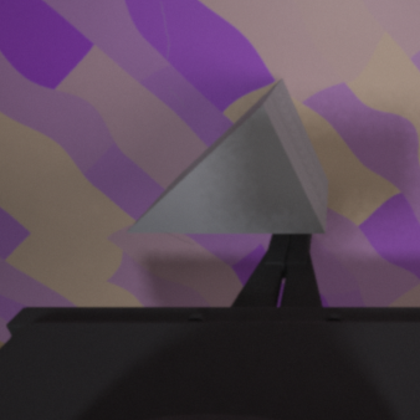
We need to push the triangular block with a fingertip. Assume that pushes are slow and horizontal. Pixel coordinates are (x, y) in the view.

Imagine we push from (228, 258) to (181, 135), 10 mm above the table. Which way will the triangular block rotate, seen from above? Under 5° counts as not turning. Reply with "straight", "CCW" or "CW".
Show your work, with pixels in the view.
In the view, it goes mostly up.
The center of mass is at (250, 169). Projected to the push's height, it's at (255, 160).
The push's line passes left of the center of mass.
Pushing up, left of the center of mass, turns it clockwise.
Answer: CW
